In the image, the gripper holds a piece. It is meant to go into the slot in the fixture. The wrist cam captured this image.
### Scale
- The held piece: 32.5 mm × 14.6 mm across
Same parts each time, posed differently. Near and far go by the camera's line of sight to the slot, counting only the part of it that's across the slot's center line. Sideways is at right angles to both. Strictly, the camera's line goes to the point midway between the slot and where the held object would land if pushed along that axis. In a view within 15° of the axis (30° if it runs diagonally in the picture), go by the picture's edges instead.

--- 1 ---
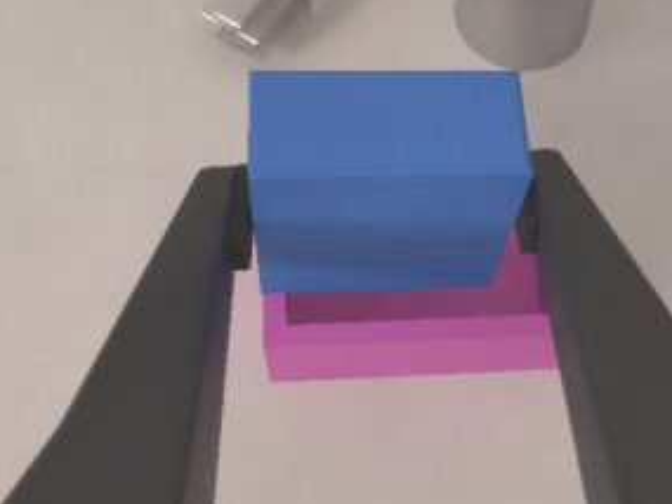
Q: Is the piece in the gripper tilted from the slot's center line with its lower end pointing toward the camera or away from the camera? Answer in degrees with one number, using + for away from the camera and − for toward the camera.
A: -3.1
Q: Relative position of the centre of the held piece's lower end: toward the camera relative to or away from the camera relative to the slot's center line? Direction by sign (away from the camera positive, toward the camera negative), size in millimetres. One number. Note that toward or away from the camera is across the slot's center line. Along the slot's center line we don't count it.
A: -1.2
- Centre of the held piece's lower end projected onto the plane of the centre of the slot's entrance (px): [374, 249]

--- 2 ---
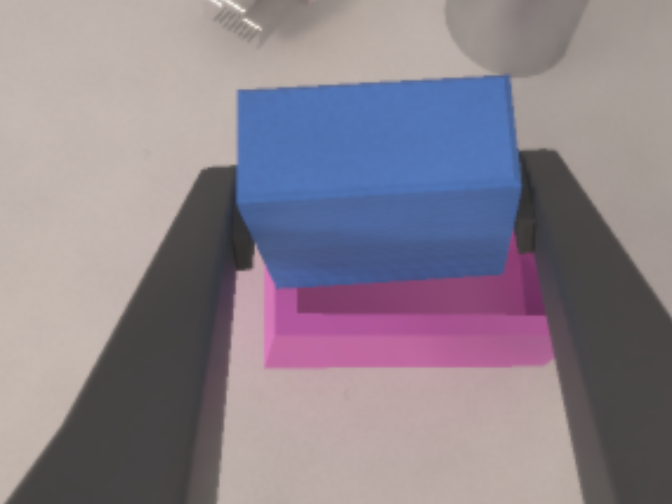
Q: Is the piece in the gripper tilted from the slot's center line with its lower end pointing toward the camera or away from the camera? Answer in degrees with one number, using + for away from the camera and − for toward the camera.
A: +8.2
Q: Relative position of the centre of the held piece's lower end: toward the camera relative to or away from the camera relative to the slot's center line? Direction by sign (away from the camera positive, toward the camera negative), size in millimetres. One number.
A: -3.7
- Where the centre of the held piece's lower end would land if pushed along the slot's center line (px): [383, 246]

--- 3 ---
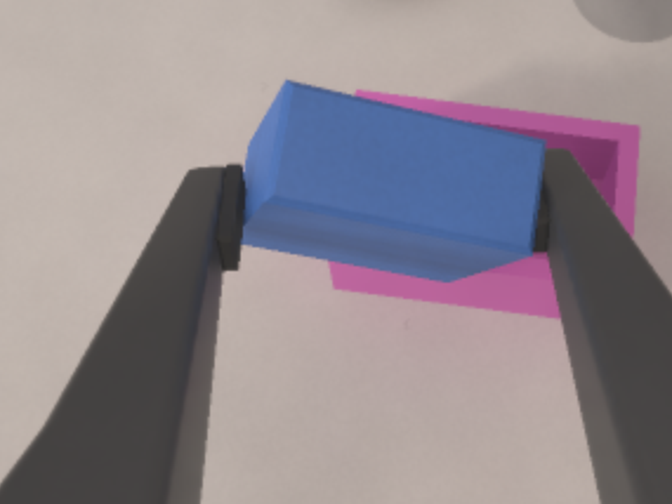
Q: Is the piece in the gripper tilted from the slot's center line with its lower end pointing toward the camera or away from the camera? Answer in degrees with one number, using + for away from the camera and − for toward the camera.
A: +13.0
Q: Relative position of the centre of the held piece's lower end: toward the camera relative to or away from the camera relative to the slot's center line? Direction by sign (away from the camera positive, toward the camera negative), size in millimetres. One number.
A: -8.0
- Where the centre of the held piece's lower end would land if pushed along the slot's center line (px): [351, 231]

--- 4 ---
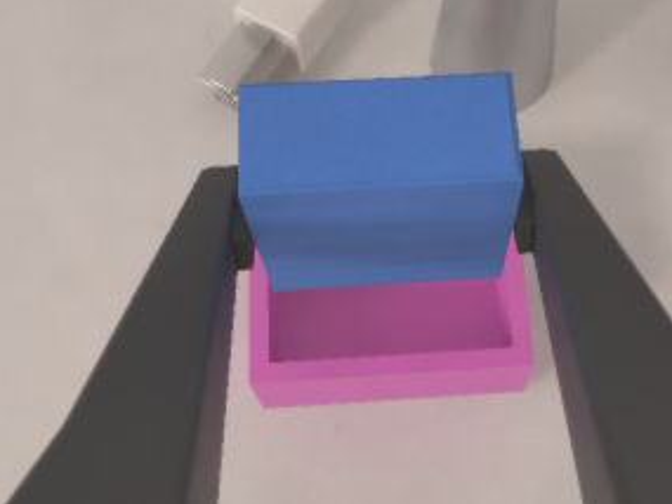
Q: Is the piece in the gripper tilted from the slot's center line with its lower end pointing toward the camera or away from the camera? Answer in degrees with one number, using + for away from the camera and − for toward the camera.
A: 0.0
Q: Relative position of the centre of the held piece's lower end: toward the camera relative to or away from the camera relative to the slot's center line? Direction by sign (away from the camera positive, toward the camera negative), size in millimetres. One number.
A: 0.0
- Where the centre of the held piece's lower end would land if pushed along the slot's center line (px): [388, 291]
